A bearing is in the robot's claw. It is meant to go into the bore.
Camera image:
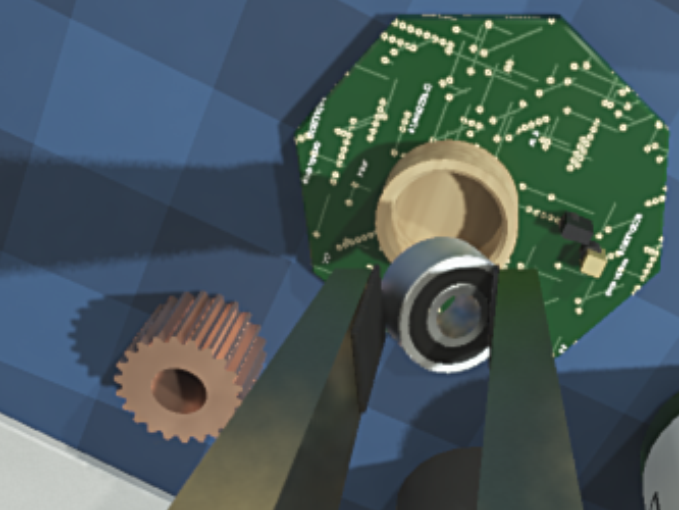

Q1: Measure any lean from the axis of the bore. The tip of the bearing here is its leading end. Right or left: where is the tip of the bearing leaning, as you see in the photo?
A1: left
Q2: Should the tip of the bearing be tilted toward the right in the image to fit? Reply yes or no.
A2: yes
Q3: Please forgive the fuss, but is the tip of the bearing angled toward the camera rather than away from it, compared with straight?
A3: No
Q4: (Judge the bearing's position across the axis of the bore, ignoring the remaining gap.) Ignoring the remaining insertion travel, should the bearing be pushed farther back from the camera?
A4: No.
